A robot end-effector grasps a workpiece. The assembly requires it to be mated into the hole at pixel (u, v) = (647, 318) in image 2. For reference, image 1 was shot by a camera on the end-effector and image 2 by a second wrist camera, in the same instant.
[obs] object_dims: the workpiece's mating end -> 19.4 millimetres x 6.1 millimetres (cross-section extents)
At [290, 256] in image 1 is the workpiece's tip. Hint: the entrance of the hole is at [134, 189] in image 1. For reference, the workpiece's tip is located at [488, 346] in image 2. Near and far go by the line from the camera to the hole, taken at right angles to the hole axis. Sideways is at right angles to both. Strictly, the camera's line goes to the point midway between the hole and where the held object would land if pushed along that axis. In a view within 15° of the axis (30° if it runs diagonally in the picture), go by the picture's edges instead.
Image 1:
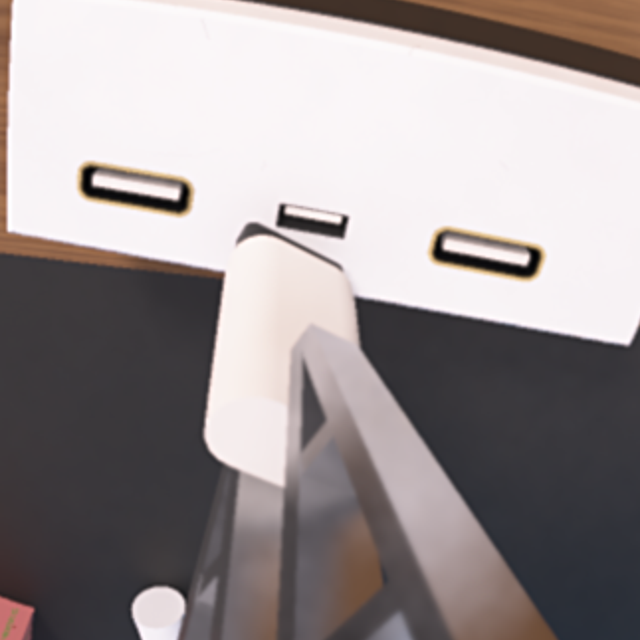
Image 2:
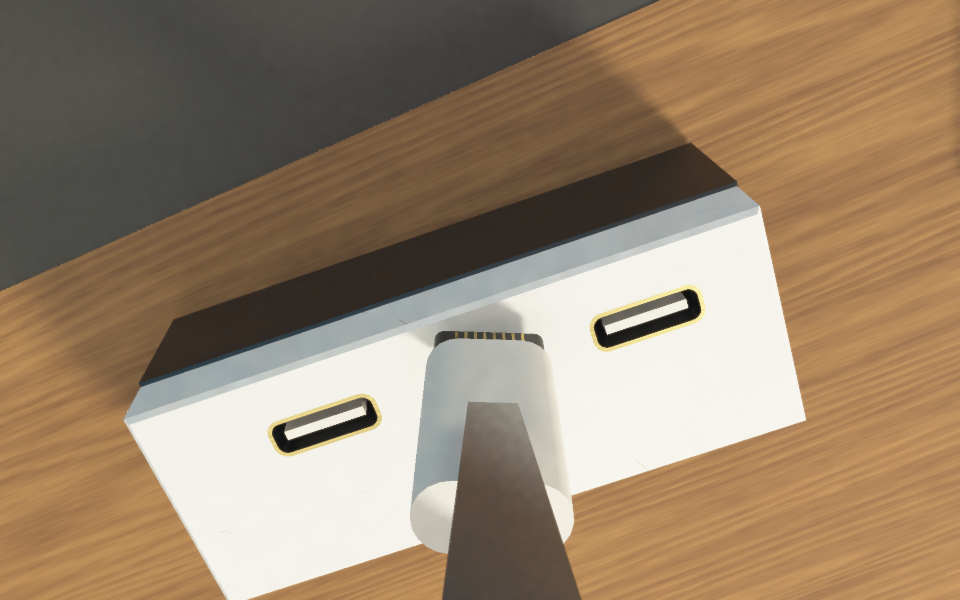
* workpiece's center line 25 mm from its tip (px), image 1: [290, 339]
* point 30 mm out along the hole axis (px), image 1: [82, 273]
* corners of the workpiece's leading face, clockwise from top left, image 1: [249, 217], [347, 267], [329, 293], [232, 245]
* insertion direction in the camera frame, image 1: [0.08, -0.49, 0.87]
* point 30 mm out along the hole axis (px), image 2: [694, 399]
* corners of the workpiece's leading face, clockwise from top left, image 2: [434, 329], [544, 333], [541, 363], [434, 360]
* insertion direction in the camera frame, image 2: [-0.08, -0.39, 0.92]
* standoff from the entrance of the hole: 2.6 mm
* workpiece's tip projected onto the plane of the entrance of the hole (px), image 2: [487, 340]
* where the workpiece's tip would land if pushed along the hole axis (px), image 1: [291, 249]
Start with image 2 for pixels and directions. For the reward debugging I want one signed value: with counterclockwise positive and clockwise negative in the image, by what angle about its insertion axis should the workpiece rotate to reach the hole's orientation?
20.3°
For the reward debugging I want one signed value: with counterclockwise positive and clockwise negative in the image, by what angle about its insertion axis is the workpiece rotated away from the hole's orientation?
-20.3°
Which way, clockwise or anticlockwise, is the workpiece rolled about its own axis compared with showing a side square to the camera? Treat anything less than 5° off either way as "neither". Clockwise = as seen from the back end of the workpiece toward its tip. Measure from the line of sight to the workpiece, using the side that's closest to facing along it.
neither
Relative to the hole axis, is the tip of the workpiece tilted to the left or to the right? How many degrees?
right, 4.6°
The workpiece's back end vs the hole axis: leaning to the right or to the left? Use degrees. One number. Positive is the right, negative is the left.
-4.6
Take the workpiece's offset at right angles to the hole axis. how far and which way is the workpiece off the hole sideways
28.5 mm left
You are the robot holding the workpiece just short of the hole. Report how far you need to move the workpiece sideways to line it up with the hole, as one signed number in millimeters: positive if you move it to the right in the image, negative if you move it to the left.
+28.5 mm
